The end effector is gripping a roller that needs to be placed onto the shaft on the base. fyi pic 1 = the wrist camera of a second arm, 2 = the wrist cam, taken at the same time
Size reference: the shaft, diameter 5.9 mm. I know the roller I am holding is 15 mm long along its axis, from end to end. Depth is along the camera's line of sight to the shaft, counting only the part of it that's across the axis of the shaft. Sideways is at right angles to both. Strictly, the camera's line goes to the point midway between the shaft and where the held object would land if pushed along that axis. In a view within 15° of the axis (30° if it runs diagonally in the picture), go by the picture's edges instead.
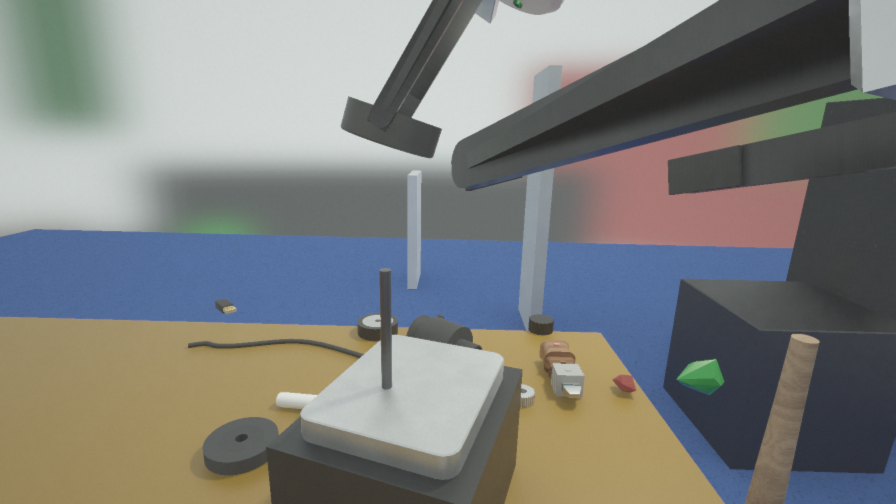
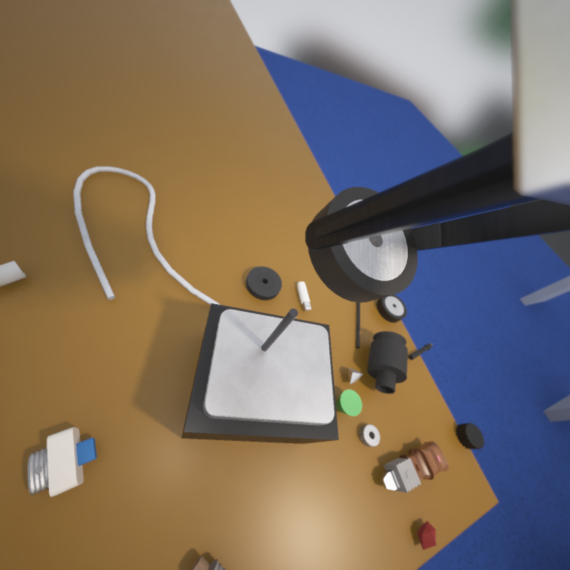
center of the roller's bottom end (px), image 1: (387, 143)
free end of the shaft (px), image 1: (385, 269)
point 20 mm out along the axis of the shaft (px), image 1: (384, 231)
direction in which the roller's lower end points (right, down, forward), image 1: [-0.32, 0.92, 0.24]
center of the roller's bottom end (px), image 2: (351, 252)
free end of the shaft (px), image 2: (293, 312)
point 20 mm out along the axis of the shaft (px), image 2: (306, 297)
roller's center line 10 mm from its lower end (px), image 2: (367, 243)
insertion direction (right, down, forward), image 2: [-0.34, 0.53, 0.78]
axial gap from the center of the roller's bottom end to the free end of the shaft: 63.1 mm
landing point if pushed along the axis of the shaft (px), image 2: (298, 314)
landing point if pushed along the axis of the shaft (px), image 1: (388, 268)

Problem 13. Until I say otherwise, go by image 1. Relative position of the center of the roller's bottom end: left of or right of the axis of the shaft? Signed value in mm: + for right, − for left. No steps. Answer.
1.8

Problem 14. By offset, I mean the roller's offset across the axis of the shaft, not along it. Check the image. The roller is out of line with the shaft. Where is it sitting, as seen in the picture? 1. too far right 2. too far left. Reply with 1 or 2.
1

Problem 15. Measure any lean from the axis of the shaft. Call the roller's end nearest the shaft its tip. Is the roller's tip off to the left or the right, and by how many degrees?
The left, 17°

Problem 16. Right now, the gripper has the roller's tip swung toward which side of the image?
Left

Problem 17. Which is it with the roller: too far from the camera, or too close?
Too far from the camera, 2.5 mm.

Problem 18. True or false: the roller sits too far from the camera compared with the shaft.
True

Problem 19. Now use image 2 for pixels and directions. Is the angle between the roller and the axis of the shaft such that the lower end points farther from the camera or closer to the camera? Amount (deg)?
10 degrees farther

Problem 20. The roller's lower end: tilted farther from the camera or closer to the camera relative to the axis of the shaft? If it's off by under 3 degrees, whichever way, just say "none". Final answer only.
farther

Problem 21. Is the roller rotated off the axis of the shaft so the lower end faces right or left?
left

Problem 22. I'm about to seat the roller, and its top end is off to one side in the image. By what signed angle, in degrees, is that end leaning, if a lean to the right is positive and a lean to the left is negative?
14°
